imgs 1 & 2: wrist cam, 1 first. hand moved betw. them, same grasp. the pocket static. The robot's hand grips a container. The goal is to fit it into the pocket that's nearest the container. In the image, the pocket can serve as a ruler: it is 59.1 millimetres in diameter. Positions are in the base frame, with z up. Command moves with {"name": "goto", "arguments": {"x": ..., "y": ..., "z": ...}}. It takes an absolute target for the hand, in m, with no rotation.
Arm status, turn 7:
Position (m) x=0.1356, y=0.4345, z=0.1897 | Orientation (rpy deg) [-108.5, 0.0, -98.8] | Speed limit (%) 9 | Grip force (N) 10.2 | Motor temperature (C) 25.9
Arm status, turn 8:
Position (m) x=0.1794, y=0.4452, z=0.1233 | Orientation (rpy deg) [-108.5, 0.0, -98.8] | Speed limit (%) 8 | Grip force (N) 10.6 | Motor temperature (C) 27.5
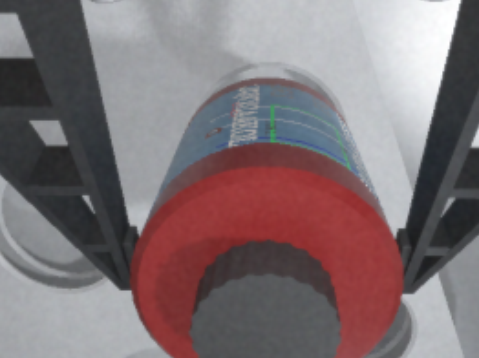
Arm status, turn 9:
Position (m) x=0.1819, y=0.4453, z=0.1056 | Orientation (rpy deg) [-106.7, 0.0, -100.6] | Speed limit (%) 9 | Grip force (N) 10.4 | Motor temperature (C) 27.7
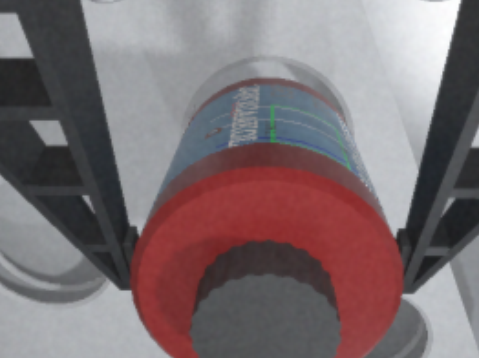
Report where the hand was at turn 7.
x=0.1356, y=0.4345, z=0.1897

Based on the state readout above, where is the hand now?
x=0.1819, y=0.4453, z=0.1056

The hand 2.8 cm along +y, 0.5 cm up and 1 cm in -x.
{"name": "goto", "arguments": {"x": 0.1719, "y": 0.4733, "z": 0.1106}}
